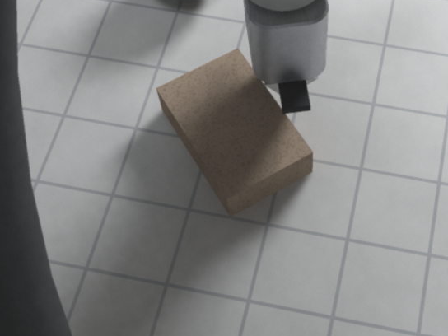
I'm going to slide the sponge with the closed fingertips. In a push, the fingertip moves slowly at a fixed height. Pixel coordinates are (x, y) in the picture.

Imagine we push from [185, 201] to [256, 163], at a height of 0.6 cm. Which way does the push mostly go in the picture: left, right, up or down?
right

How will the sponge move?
It slides, and turns counterclockwise by about 35° (seen from above).
